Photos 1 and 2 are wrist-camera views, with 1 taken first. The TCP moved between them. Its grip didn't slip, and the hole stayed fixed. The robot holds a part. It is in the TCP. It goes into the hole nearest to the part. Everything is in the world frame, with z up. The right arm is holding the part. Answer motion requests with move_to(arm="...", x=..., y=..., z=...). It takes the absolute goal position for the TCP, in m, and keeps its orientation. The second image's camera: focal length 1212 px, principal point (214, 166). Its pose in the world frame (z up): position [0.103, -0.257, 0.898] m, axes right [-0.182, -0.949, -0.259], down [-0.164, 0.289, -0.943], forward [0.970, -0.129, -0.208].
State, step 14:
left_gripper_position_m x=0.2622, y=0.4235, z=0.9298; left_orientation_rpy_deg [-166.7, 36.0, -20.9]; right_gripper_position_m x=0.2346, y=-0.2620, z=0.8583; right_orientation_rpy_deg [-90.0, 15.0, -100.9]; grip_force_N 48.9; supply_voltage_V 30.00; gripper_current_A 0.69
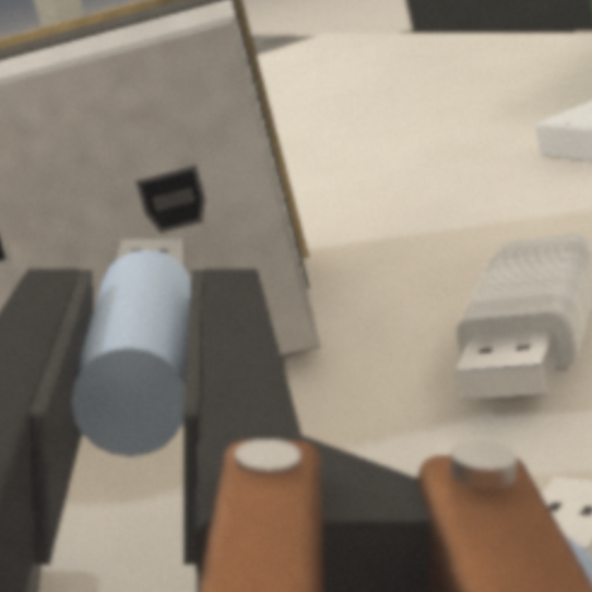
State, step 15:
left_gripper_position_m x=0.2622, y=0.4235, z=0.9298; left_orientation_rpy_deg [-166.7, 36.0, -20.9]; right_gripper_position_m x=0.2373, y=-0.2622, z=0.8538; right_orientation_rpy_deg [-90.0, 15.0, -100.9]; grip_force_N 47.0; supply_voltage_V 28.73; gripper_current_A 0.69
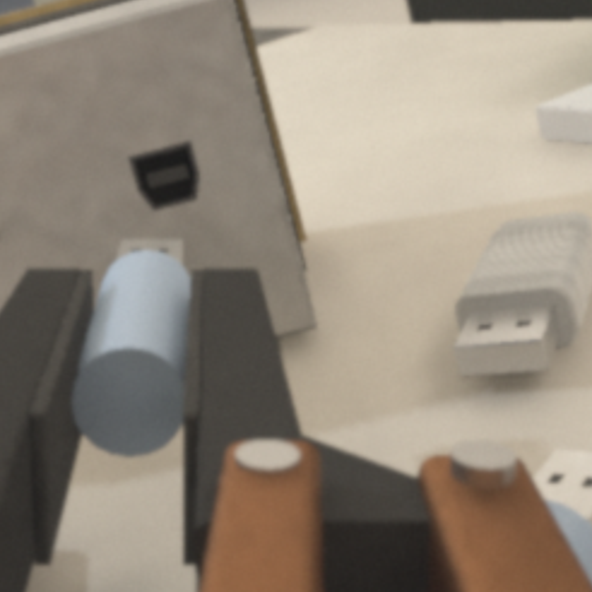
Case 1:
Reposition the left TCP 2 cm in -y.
move_to(arm="left", x=0.2622, y=0.4035, z=0.9298)
